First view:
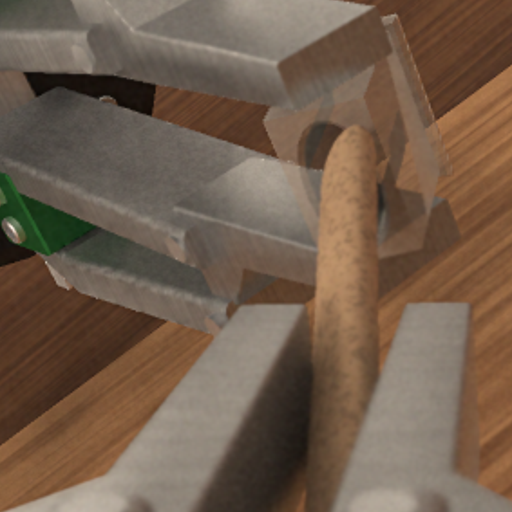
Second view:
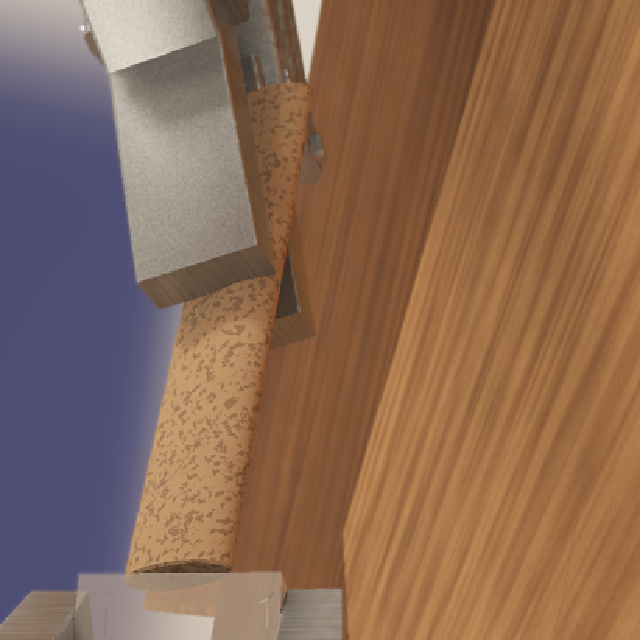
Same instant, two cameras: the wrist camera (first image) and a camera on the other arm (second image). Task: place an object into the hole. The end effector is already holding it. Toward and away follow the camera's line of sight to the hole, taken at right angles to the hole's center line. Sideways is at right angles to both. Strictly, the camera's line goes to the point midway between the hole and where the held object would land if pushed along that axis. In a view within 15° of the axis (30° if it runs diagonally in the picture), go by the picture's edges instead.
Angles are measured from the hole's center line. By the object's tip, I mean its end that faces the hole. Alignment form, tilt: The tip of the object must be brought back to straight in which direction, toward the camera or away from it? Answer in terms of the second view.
The tip must be brought back 6° away from the camera.
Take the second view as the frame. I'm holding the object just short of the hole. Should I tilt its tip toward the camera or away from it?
Away from the camera.
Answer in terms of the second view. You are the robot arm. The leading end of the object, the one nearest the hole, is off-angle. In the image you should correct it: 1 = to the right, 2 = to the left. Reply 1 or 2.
1
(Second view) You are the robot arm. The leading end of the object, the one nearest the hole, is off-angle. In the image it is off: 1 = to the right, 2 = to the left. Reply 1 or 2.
2
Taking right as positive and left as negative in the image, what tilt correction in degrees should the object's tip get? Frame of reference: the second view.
6°
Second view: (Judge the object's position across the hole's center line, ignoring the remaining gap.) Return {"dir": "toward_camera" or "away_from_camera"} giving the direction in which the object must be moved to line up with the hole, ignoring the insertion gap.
{"dir": "toward_camera"}
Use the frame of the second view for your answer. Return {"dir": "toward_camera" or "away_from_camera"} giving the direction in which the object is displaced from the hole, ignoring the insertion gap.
{"dir": "away_from_camera"}
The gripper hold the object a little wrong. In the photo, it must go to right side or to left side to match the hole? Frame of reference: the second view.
Right side
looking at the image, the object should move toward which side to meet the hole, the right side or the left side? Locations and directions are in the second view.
the right side
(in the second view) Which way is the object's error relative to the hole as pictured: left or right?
Left
